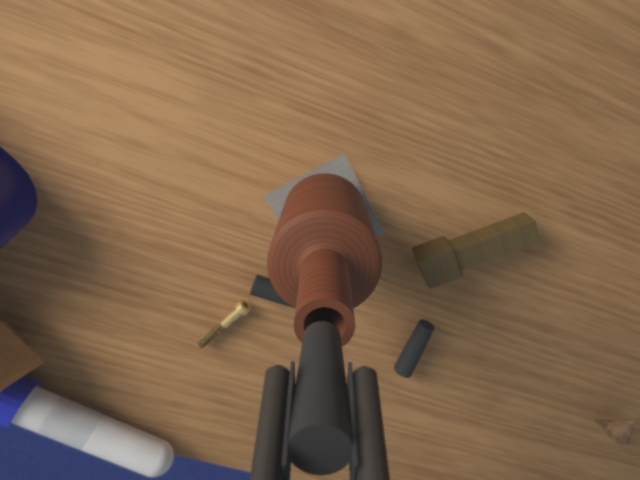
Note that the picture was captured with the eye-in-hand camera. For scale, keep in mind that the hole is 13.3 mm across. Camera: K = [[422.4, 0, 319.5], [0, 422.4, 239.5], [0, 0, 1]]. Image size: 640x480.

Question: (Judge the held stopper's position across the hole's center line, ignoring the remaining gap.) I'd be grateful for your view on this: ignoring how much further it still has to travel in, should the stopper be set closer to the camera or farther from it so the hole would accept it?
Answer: farther
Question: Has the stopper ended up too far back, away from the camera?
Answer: No
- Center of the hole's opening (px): [324, 325]
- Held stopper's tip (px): [321, 337]
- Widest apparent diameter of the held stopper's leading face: 37 px
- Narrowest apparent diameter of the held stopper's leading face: 32 px
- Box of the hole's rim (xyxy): [303, 307, 345, 343]
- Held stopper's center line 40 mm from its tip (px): [320, 448]
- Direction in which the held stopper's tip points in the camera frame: [0.01, -0.34, 0.94]
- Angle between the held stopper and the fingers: 14 degrees
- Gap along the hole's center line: 9.2 mm
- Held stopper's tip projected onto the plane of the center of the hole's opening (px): [322, 320]
